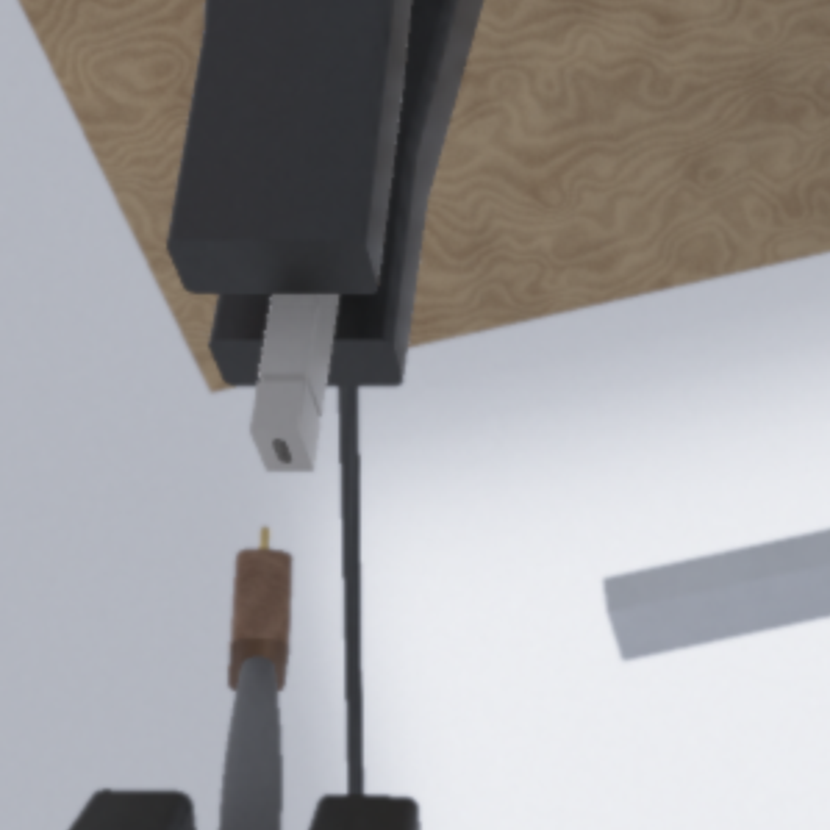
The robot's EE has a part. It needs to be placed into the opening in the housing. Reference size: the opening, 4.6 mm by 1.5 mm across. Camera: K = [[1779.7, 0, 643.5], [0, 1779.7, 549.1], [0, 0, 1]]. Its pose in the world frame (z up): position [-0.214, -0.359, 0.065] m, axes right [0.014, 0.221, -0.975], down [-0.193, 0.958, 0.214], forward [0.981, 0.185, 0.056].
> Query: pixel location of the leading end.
[264, 536]
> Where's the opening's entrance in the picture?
[282, 451]
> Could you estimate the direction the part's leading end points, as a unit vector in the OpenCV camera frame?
[-0.07, -0.84, 0.54]
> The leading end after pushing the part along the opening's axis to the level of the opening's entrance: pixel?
[278, 444]
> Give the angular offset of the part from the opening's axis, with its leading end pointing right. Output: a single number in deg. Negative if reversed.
-5
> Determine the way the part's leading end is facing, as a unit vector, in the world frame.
[0.69, -0.72, -0.08]
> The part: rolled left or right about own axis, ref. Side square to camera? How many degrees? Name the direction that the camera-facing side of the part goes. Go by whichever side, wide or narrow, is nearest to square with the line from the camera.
Unclear from this view: somewhere between 6° left and 26° right. I'd look again from closer, or from another side.
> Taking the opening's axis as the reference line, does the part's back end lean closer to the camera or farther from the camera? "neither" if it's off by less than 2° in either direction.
closer
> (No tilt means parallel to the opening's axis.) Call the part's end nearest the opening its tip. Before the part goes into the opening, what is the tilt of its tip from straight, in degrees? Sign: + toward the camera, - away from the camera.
-5°
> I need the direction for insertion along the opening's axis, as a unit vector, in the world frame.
[0.65, -0.74, -0.19]
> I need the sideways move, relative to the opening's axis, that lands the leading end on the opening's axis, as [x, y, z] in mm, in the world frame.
[0.9, 0.8, 0.1]
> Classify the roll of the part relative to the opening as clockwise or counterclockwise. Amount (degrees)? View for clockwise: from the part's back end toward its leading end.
Hard to tell from this view: somewhere between 39° clockwise and 7° clockwise. I'd look again from closer, or from another side.
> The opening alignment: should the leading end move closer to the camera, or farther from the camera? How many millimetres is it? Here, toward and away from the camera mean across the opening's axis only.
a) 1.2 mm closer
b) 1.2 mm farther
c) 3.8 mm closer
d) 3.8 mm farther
b
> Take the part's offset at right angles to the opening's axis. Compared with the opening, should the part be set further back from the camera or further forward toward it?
Further back
